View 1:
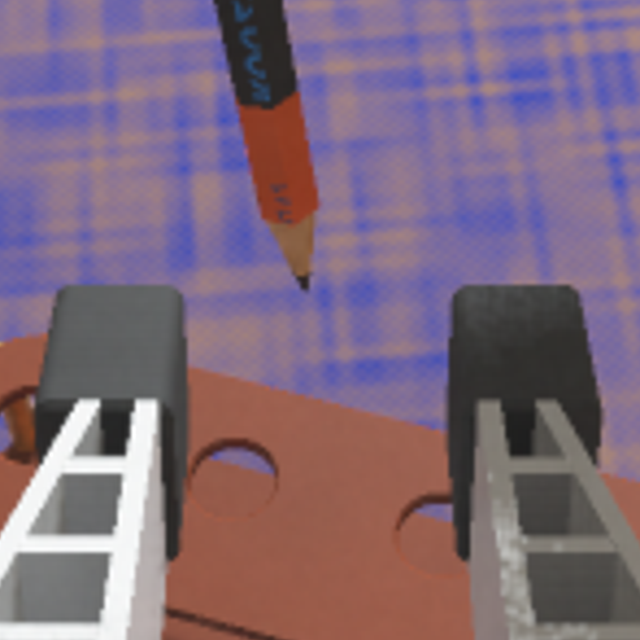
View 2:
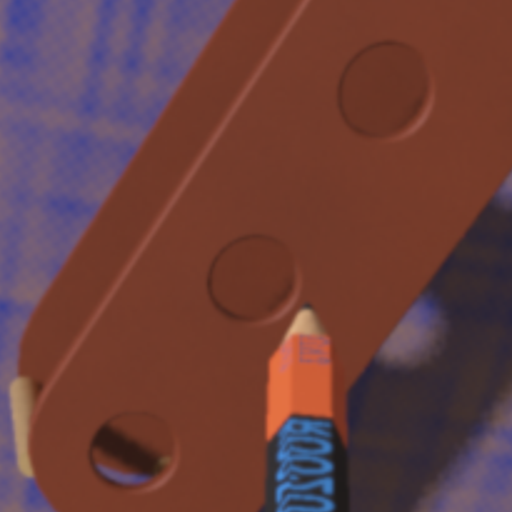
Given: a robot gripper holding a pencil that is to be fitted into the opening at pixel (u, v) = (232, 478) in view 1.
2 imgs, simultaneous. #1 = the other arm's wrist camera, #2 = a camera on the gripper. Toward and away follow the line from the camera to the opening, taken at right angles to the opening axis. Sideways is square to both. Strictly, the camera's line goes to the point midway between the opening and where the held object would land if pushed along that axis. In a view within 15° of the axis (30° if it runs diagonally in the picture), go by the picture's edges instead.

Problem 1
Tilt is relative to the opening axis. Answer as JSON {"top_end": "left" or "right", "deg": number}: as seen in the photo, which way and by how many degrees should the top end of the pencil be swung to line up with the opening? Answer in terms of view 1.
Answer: {"top_end": "right", "deg": 4.9}
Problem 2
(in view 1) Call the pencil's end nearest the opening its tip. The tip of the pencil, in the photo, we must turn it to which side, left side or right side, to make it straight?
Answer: left
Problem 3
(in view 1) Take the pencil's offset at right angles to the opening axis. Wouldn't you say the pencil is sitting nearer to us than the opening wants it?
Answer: No
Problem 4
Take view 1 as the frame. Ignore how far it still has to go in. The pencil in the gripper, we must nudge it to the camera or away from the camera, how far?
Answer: To the camera, 3.6 mm.
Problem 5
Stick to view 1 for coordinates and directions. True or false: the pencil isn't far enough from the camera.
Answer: False
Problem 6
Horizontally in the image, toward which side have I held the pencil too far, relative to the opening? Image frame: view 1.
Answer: The right.
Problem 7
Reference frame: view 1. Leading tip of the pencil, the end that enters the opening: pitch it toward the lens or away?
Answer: Away
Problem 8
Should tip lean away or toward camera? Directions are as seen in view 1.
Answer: away
